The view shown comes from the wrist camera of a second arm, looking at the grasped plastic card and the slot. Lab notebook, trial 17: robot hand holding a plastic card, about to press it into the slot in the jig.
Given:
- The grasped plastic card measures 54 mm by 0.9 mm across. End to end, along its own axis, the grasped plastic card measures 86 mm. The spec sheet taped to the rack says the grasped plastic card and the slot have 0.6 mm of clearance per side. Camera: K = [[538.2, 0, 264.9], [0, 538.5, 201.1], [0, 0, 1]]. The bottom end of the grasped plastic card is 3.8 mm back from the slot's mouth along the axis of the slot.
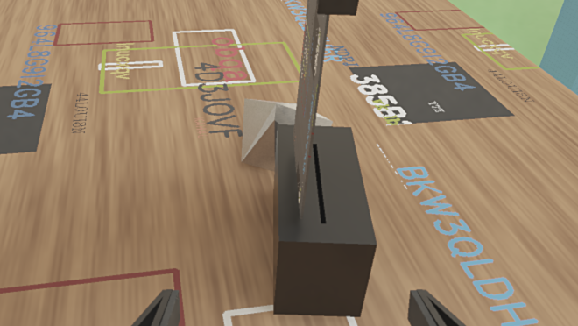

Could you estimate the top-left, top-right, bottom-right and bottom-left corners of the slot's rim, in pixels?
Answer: (312,144), (316,144), (326,223), (320,223)

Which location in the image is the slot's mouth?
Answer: (318,179)

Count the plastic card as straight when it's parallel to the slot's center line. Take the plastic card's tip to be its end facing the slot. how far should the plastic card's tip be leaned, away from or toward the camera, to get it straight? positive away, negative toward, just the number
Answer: -2°

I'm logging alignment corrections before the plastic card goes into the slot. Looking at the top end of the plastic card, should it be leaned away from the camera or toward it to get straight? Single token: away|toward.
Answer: away

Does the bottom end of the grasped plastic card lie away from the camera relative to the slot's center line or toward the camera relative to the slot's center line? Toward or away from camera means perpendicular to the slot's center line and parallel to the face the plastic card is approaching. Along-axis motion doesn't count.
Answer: toward

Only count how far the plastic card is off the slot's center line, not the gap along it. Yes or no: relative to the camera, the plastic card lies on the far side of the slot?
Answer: No

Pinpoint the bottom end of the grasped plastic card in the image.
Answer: (297,173)

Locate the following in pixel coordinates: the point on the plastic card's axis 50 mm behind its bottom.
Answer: (310,59)

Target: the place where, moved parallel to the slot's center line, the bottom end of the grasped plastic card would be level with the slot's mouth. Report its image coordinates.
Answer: (296,181)

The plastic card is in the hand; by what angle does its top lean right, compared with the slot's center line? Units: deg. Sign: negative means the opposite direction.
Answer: 1

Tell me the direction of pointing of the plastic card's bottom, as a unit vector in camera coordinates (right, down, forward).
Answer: [-0.05, 0.75, 0.65]

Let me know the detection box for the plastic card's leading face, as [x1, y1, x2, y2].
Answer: [293, 138, 302, 216]

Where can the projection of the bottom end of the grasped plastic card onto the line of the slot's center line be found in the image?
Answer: (319,172)

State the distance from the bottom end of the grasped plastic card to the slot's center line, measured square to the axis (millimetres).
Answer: 9.3 mm
